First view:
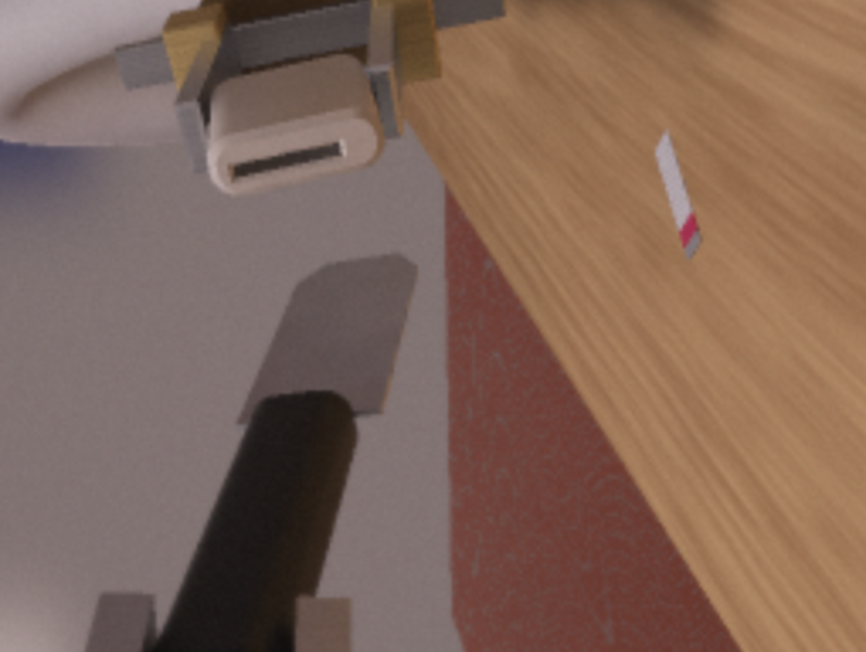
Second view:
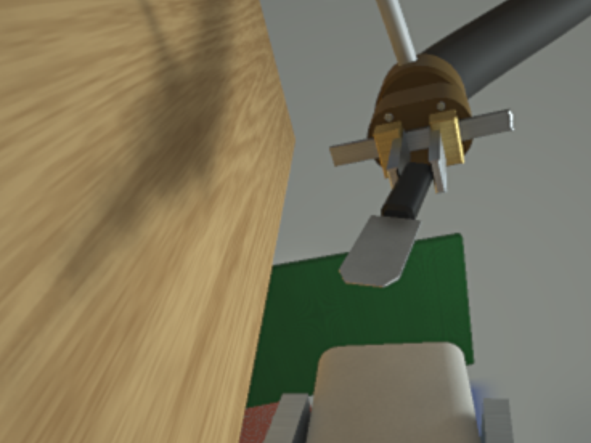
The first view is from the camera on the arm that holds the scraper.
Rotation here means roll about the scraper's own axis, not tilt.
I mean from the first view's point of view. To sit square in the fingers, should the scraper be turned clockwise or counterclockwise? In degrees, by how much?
Clockwise, 14 degrees
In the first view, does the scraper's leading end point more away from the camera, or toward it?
Away
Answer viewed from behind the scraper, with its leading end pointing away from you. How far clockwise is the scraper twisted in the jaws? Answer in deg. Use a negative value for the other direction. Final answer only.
-14
